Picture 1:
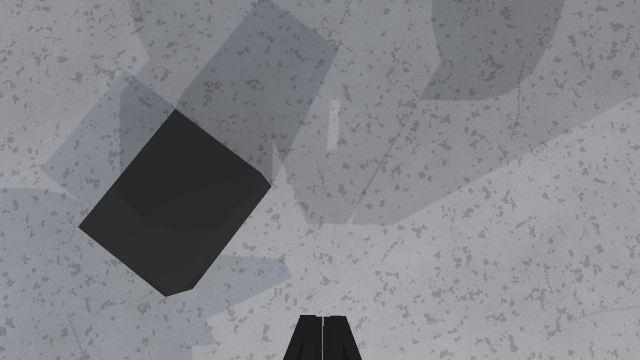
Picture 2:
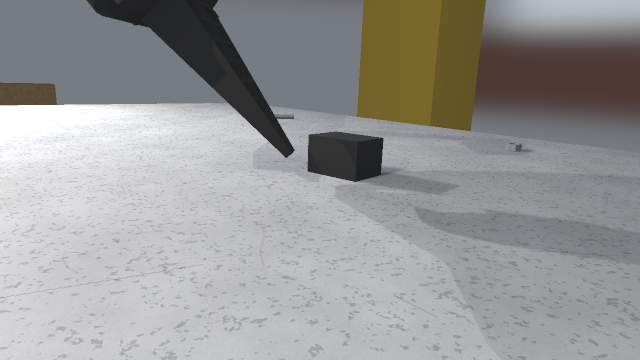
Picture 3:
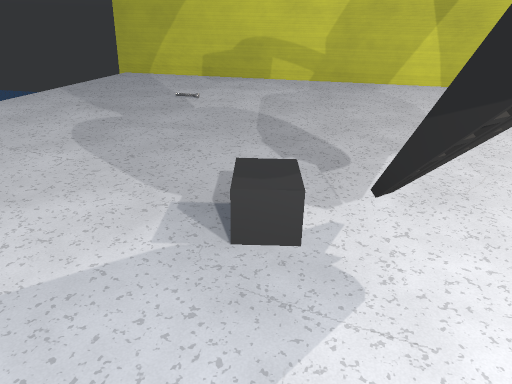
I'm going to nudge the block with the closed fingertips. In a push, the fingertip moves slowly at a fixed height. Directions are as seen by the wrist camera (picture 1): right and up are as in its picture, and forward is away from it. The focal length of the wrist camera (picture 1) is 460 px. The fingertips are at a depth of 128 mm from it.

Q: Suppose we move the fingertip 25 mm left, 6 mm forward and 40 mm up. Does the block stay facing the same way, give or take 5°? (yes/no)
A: no
